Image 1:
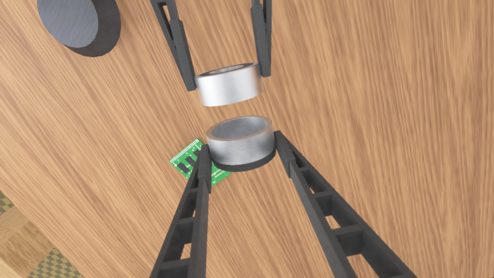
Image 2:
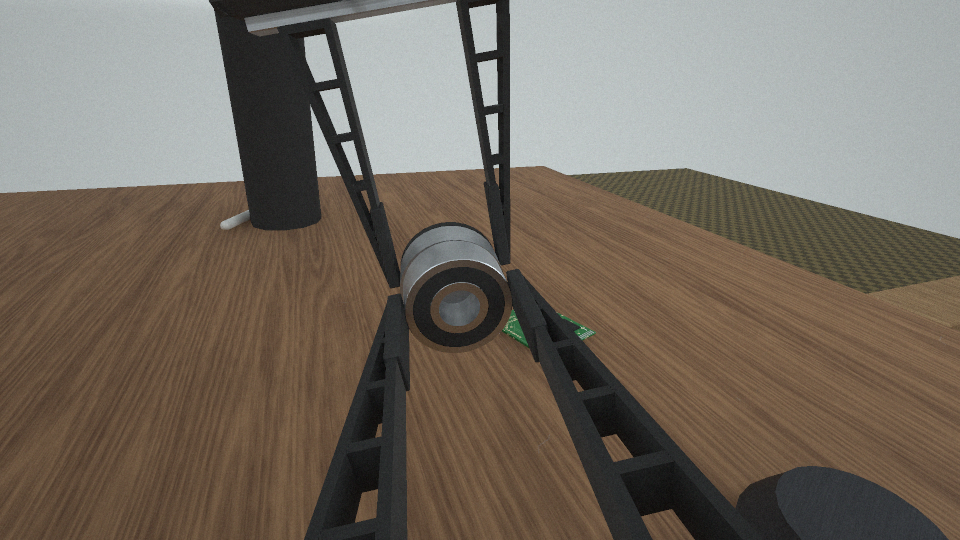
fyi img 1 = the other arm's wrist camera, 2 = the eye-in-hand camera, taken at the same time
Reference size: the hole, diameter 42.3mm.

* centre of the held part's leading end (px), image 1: (232, 96)
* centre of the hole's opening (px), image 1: (238, 126)
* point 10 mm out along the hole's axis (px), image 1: (236, 114)
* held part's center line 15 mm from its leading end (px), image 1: (227, 73)
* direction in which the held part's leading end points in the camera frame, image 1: [0.20, 0.91, 0.35]
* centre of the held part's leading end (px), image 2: (453, 287)
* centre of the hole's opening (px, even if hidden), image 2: (453, 288)
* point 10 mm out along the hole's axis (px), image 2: (455, 298)
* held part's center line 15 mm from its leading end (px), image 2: (458, 305)
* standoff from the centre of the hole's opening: 27.5 mm
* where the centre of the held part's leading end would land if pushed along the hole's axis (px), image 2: (448, 259)
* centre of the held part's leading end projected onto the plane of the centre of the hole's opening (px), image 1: (239, 134)

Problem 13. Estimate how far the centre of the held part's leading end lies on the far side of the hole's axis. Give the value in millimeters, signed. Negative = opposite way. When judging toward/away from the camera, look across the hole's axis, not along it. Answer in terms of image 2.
-15.8

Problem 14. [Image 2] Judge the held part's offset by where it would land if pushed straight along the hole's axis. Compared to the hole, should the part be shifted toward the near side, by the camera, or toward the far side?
Toward the far side, 15.8 mm.
